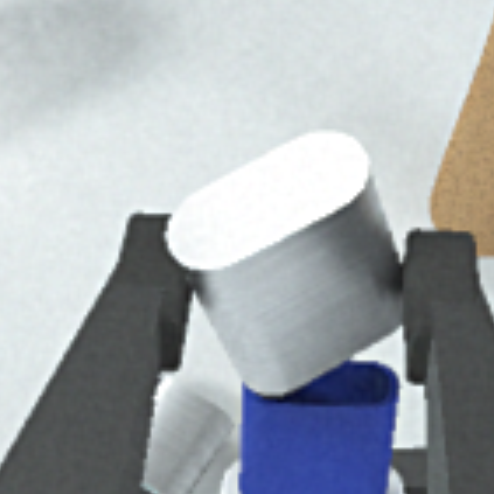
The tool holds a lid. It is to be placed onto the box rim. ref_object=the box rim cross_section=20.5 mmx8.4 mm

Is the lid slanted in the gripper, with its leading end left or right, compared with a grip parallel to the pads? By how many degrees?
17° right
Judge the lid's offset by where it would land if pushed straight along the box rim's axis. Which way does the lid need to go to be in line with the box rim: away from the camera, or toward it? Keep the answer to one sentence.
It needs to go toward the camera.
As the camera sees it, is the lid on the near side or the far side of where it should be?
the far side
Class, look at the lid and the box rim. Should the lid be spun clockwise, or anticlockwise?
clockwise
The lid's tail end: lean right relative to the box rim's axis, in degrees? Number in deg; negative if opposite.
-17
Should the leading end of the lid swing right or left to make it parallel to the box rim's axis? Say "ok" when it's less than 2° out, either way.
left
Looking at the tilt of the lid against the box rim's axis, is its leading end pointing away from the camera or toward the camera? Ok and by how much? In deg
13° away
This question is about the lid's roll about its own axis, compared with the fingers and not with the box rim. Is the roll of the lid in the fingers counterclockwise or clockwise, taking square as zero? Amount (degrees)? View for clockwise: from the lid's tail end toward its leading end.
27° counterclockwise
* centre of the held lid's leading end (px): [324, 328]
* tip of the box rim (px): [321, 382]
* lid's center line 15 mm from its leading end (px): [293, 257]
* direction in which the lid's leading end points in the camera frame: [0.21, 0.71, 0.67]
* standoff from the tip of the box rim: 7.5 mm
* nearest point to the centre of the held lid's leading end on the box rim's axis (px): [325, 339]
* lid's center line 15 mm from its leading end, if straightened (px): [331, 236]
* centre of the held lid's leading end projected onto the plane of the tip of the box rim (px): [320, 370]
